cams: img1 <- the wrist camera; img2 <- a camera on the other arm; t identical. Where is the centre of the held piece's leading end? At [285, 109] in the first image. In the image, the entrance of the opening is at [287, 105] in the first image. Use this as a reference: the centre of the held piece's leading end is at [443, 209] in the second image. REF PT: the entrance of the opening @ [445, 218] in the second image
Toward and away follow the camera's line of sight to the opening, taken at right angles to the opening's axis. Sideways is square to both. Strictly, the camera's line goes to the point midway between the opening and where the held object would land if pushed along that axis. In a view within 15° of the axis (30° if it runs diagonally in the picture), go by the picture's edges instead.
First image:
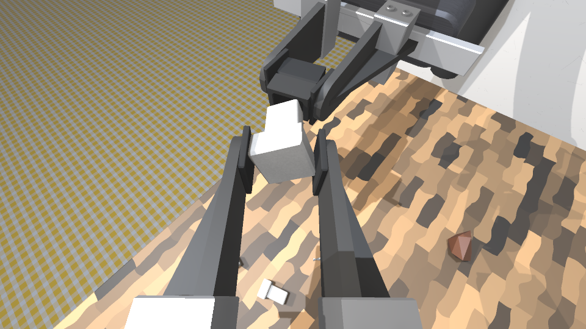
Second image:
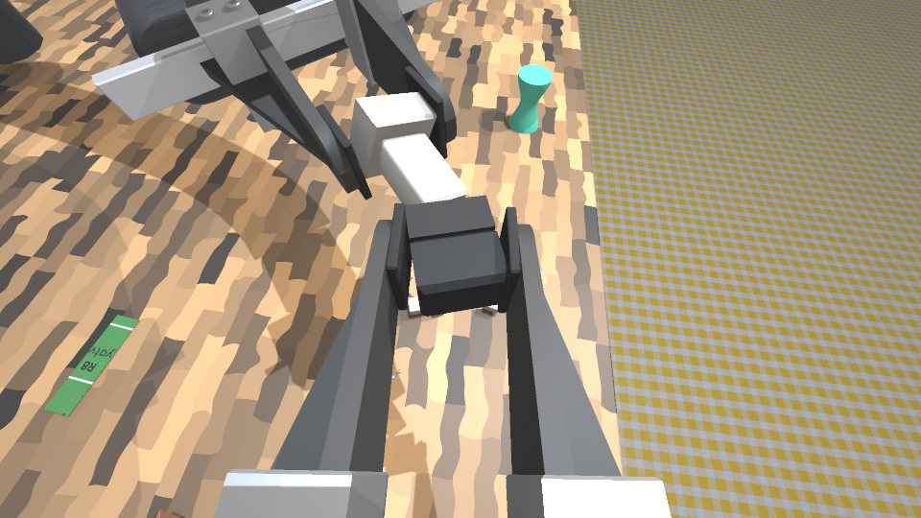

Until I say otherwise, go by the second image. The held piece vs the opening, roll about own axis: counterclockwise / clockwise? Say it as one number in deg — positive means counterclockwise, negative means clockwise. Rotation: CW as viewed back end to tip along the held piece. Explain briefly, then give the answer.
Across its tip, its midline runs from [424, 215] to [461, 203]
Matched to the opening, that would run from [423, 220] to [463, 198]
So it's rolled about 19° counterclockwise
=> +19
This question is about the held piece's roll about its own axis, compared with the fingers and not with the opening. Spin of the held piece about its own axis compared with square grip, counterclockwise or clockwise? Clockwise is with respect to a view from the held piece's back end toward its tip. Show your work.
Across its tip, its midline runs from [424, 215] to [461, 203]
Square in the fingers, that would run from [423, 220] to [463, 198]
So it's rolled about 21° counterclockwise
=> Counterclockwise
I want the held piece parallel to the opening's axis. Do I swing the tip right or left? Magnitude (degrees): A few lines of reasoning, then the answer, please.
Tip at [443, 209]
30 mm back along its center line: [387, 131]
If it were straight, that would be at [427, 134]
The difference has a component of 37.4 px left
At about 3.34 px/mm, that's 37.4 / 3.34 = 11.2 mm
Its back end leans asin(11.2 / 30) = 22° that way, so its tip points right
=> Left, 22°
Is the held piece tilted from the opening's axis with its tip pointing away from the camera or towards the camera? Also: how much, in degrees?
Away, 14°
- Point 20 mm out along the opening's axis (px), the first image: [268, 137]
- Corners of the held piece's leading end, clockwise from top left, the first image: [269, 107], [295, 99], [300, 112], [275, 119]
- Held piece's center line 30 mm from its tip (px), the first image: [283, 159]
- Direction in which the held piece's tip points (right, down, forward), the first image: [0.00, -0.78, 0.62]
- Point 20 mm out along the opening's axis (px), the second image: [434, 164]
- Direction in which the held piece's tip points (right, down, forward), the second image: [0.56, 0.79, -0.26]
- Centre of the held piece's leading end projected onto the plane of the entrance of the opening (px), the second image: [445, 218]
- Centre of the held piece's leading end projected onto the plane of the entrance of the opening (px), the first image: [287, 105]
